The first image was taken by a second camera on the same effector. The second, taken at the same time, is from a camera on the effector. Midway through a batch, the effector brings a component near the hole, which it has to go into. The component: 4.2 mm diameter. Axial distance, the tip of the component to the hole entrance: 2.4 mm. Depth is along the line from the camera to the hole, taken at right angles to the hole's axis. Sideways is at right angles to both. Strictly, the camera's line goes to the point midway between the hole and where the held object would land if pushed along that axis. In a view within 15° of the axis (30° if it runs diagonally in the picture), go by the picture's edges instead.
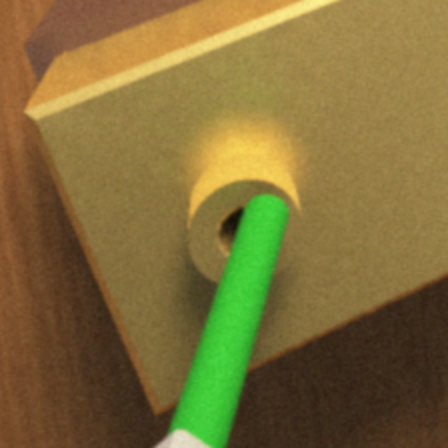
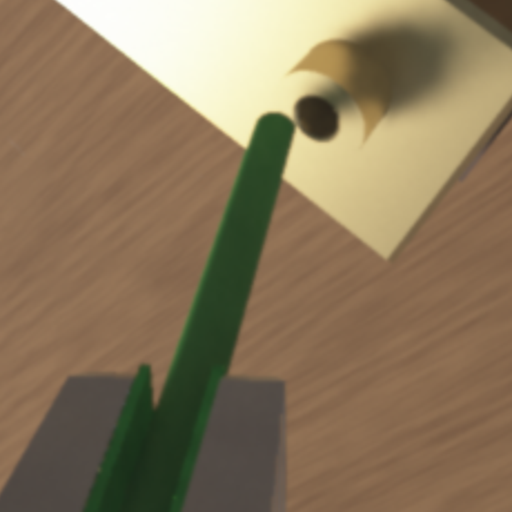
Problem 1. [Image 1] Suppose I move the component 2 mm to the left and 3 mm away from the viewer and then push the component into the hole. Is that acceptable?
No. Swing the component's back end 15° to the right and 13° toward the viewer, pivoting on its tip. Then make that move, and push it straight in.
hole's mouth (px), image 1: (245, 233)
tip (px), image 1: (266, 213)
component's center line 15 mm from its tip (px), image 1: (229, 335)
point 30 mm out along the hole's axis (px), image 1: (257, 426)
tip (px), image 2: (275, 128)
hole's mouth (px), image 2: (316, 118)
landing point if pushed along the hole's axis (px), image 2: (287, 114)
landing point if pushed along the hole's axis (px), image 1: (265, 203)
